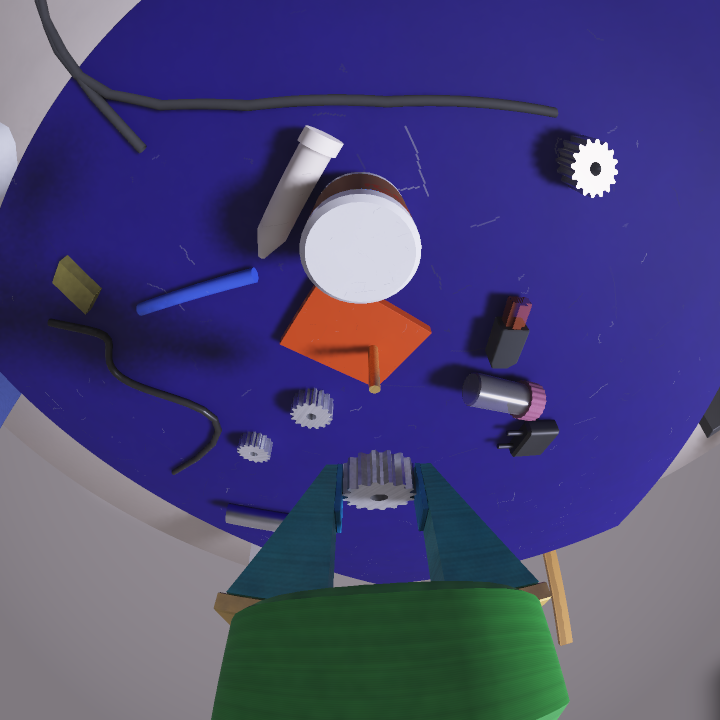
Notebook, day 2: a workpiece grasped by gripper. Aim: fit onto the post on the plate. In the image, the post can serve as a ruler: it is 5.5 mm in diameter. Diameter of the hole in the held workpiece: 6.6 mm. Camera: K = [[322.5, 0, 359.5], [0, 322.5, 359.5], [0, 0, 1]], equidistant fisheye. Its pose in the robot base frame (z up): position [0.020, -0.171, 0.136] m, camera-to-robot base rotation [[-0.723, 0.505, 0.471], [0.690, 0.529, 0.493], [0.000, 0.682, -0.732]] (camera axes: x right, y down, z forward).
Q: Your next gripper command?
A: Shift the workpiece 0.5 mm farther from the camera. Then slide it straight on.

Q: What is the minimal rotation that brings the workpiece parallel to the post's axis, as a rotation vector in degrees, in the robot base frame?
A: [0, 0, 0]

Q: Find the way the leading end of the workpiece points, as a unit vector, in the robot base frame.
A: [0.00, 0.00, -1.00]

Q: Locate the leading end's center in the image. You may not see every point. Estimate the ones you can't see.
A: [378, 467]

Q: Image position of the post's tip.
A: [374, 389]

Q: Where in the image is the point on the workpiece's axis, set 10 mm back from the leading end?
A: [378, 490]

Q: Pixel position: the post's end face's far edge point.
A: [374, 393]

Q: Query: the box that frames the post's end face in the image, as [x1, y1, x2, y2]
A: [368, 385, 380, 393]

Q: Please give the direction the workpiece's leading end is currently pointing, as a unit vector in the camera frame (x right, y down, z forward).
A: [0.00, -0.68, 0.73]

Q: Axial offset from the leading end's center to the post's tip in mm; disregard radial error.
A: 41.3 mm

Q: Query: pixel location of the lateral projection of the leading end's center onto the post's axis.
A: [377, 468]

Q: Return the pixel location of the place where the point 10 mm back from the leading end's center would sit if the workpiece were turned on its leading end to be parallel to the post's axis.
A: [378, 490]

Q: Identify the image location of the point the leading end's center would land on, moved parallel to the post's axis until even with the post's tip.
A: [374, 388]
